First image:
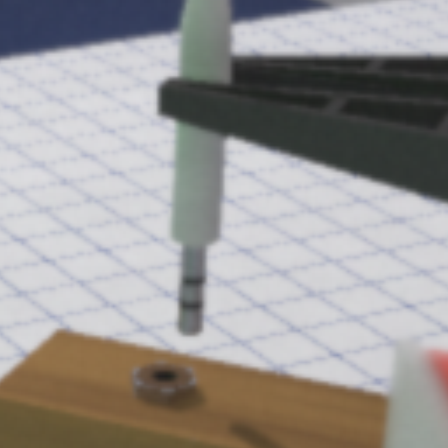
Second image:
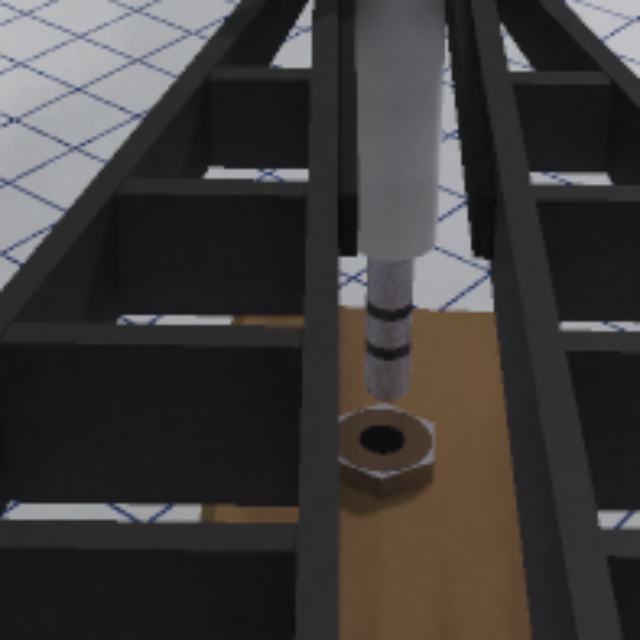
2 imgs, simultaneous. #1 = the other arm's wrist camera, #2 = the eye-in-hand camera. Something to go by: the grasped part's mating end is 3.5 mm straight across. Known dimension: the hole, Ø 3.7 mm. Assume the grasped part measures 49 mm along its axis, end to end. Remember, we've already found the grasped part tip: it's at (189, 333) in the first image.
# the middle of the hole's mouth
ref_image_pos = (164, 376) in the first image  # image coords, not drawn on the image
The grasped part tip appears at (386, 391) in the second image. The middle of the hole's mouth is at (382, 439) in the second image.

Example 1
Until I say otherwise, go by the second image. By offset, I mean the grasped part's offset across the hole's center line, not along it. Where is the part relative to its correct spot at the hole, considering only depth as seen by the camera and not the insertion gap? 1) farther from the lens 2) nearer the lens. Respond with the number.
2
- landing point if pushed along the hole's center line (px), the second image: (384, 466)
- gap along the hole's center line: 7.1 mm

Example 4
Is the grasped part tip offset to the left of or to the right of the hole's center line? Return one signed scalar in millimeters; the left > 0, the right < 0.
-0.2
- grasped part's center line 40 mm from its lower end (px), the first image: (205, 48)
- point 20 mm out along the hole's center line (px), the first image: (171, 241)
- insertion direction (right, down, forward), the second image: [-0.01, 0.92, 0.40]
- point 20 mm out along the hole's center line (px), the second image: (388, 225)

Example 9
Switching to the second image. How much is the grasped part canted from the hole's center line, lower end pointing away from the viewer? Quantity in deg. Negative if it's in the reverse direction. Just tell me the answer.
0
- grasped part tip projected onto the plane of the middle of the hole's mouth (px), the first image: (187, 380)
